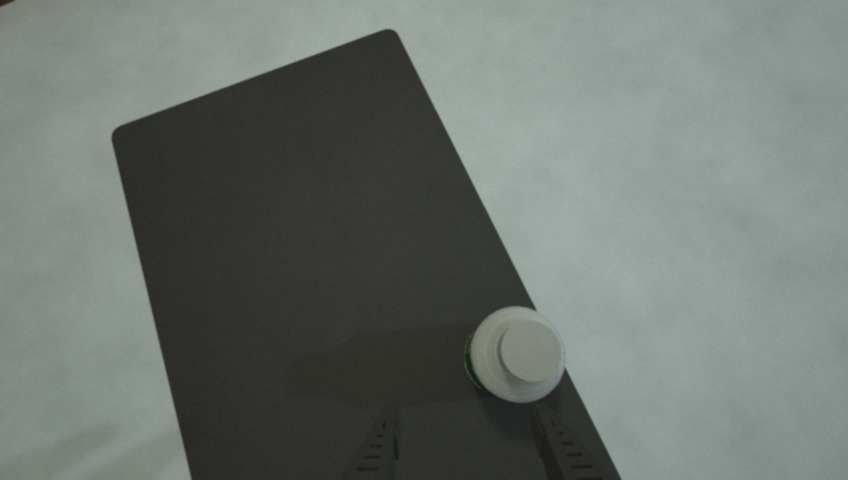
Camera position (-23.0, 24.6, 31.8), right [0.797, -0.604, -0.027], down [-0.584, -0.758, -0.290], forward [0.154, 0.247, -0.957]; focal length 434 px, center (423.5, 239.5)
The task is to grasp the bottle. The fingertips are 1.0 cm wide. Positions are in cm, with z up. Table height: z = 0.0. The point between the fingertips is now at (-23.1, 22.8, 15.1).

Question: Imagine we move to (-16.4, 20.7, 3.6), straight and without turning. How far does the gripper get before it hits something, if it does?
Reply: About 8.2 cm

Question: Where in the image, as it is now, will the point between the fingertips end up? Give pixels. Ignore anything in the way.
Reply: (560, 357)

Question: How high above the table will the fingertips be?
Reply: 3.6 cm

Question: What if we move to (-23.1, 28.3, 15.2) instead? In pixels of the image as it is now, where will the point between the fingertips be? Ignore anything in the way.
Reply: (377, 294)

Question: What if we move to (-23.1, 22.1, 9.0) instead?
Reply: (466, 415)
